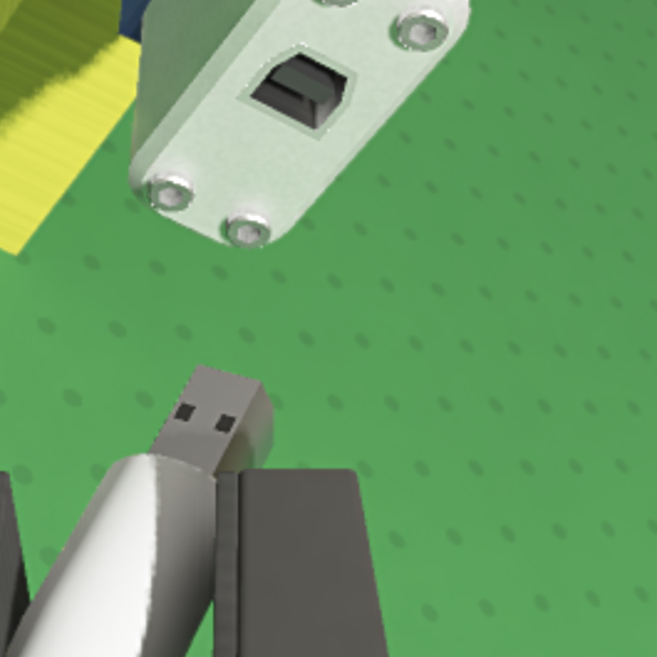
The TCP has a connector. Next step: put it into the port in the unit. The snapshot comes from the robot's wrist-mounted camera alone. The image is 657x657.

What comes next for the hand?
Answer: Tilt the connector's rear end 20 degrees right, pivoting on its tip. Roll it 33 degrees clockwise, as seen from its rear end. Shift the connector 6 mm right. Then slide it straight in.
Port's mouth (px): [303, 89]
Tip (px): [231, 400]
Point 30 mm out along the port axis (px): [306, 297]
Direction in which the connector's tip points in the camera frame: [0.35, -0.63, 0.69]
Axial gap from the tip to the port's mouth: 43 mm
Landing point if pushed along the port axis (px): [239, 86]
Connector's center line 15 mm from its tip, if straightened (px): [227, 543]
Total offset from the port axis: 6 mm
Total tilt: 20 degrees
